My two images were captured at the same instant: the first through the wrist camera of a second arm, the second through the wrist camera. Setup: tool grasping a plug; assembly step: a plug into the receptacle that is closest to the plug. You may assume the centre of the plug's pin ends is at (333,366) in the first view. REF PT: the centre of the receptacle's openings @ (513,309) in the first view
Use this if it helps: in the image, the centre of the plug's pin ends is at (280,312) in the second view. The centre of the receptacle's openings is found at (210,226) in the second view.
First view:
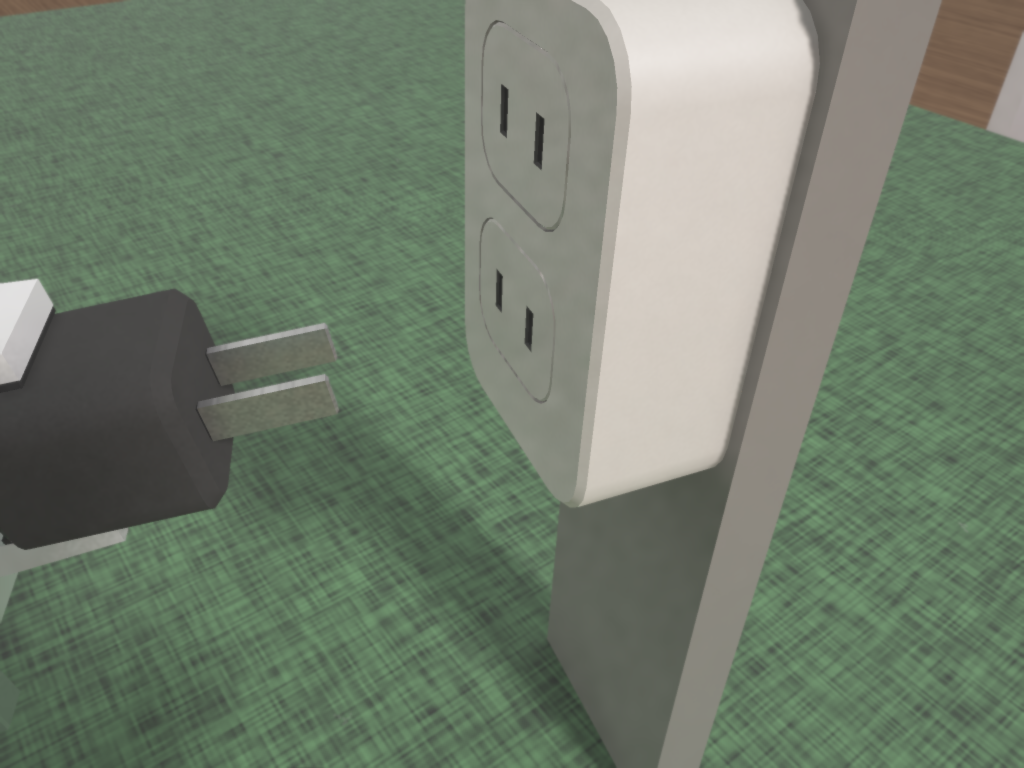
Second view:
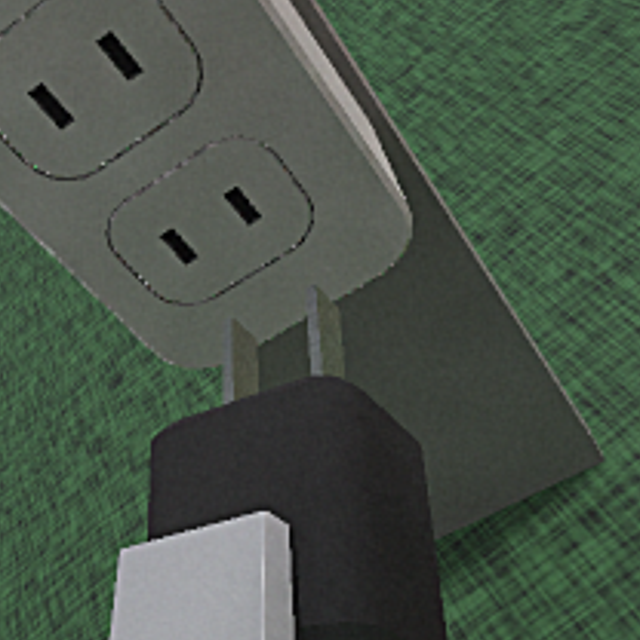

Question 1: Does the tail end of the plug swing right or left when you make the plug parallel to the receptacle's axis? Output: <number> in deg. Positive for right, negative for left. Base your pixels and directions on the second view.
+7.9
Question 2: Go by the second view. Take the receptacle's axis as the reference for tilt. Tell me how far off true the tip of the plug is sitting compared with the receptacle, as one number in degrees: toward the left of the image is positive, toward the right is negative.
-7.9°
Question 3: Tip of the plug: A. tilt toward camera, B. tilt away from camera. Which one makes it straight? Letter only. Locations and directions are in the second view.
B
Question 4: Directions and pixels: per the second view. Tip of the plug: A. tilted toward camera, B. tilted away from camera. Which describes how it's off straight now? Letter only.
A
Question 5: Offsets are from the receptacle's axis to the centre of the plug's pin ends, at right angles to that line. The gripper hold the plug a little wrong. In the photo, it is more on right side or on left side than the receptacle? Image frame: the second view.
Right side
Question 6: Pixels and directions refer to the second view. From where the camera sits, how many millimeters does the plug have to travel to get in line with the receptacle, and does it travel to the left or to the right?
7.4 mm, to the left
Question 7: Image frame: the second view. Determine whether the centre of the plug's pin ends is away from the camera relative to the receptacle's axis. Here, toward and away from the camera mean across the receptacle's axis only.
no
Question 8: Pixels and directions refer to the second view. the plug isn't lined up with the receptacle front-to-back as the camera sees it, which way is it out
forward, toward the camera
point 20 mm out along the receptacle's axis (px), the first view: (400,332)
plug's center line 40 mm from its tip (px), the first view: (61,425)
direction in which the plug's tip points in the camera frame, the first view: [0.98, -0.21, 0.04]
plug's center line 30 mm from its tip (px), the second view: (290,521)
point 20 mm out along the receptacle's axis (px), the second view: (223,301)
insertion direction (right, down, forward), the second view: [-0.09, -0.66, 0.75]
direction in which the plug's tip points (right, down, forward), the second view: [0.00, -0.84, 0.54]
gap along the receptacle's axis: 33.1 mm
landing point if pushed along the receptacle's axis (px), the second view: (249,182)
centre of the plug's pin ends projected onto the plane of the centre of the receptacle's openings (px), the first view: (538,323)
